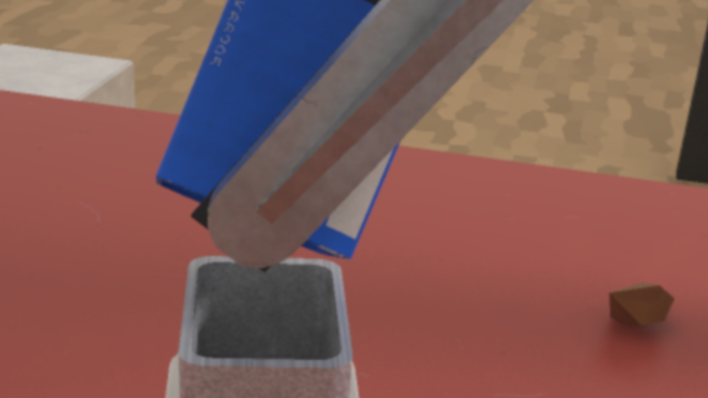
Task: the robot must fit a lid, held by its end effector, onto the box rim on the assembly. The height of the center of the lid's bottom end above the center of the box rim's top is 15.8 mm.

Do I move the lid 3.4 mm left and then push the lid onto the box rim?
Not yet. That move goes the wrong way. Swing the lid's top 21.4° left and 25.6° towards the camera, pivoting on its leading end. Shift the lid 3.4 mm right. Then push it straight on.
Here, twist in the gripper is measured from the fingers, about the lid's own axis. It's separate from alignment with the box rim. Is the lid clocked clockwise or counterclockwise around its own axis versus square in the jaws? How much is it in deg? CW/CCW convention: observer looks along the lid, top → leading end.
Clockwise, 5.0°
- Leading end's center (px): [246, 219]
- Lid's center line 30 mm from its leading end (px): [318, 45]
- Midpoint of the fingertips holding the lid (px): [231, 177]
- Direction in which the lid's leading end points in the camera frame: [-0.39, 0.92, 0.05]
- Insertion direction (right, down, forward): [-0.07, 0.85, 0.51]
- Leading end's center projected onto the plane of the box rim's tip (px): [245, 306]
